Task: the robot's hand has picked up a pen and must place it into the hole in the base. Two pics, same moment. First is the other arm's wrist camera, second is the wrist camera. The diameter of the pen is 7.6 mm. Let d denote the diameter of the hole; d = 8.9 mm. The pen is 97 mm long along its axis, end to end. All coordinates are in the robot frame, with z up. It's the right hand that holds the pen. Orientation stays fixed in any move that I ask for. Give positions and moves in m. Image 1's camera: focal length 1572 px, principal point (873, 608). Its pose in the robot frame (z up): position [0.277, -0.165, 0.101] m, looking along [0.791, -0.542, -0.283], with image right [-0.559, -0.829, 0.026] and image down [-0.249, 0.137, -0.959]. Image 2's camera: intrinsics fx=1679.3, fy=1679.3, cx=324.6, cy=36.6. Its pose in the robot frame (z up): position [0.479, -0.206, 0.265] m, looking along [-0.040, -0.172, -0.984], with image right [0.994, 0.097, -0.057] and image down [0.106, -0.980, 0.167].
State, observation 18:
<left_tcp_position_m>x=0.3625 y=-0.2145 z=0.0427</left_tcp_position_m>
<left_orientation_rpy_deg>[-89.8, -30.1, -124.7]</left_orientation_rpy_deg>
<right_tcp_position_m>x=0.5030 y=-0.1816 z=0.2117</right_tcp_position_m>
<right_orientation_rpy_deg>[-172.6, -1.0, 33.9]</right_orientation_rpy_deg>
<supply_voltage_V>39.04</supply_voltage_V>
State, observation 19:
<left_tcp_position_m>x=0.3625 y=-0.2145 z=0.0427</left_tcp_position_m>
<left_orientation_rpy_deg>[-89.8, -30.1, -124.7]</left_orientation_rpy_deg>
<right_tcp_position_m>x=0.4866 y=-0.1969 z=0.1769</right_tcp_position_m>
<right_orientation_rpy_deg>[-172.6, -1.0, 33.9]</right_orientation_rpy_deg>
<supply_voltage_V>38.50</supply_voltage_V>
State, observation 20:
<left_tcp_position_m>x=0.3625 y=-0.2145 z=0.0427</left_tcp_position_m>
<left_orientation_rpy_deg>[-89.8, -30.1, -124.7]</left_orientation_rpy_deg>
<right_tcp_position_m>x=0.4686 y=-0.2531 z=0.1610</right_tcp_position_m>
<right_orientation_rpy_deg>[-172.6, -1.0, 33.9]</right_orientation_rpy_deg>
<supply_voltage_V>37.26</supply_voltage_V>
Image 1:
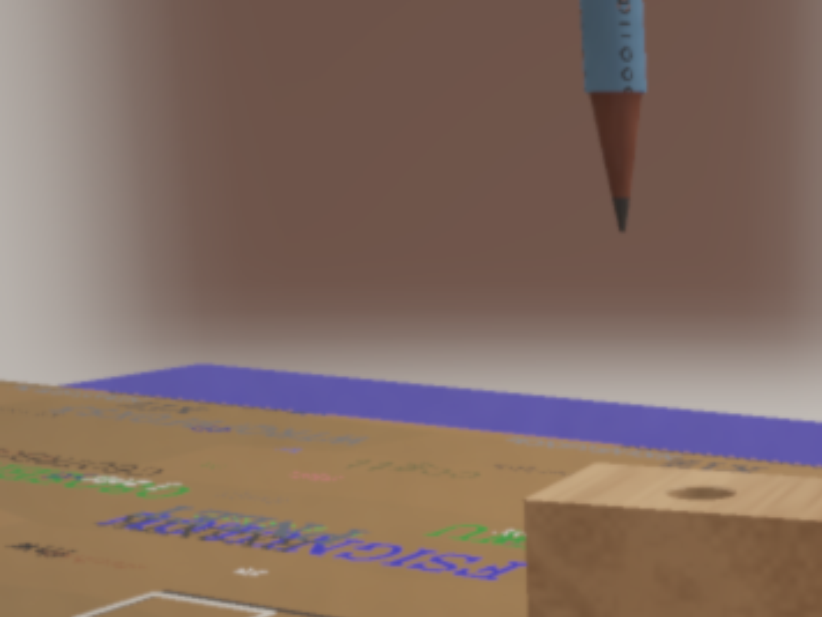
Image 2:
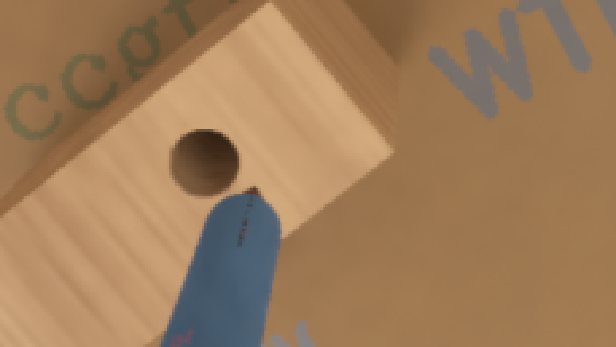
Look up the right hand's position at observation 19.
x=0.4866 y=-0.1969 z=0.1769

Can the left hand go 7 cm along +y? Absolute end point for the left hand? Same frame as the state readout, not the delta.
x=0.3625 y=-0.1445 z=0.0427
